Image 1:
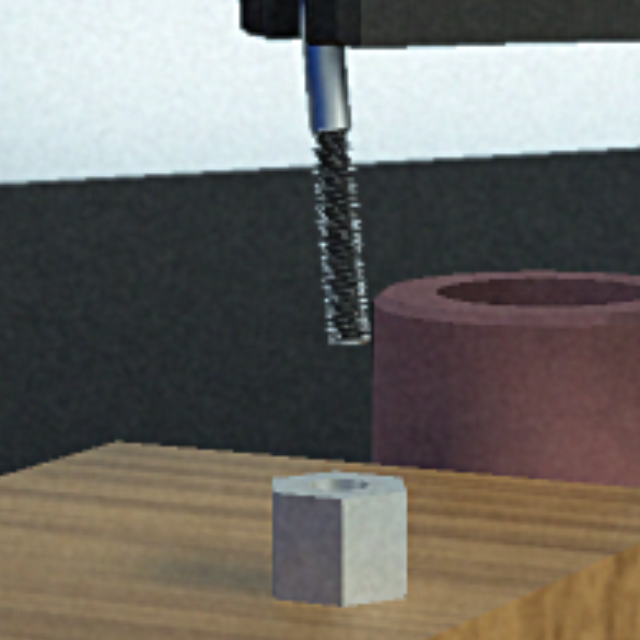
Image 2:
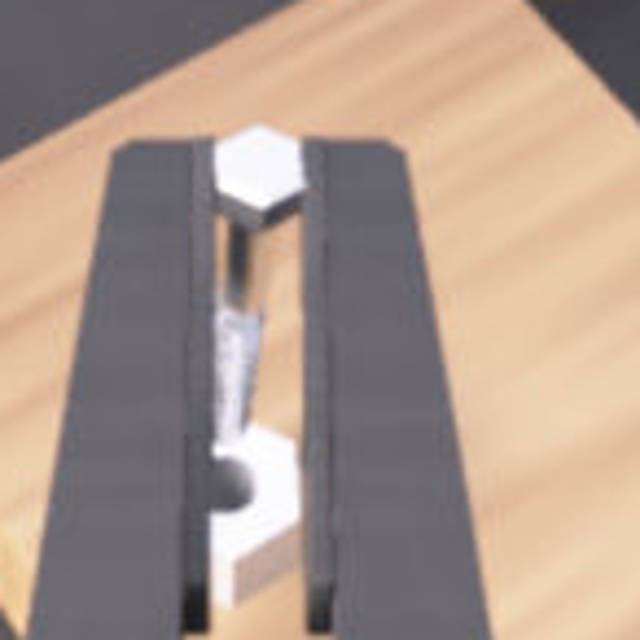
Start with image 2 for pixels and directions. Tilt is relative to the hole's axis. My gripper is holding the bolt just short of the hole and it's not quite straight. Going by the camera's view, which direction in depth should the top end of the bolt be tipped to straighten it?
Toward the camera
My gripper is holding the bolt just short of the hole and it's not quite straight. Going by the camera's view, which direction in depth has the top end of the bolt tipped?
Away from the camera
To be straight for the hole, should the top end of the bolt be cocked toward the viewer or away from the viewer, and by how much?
Toward the viewer, 3°
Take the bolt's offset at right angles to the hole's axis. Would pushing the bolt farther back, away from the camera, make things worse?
No
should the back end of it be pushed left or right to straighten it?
left
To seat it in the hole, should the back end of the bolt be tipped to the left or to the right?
left
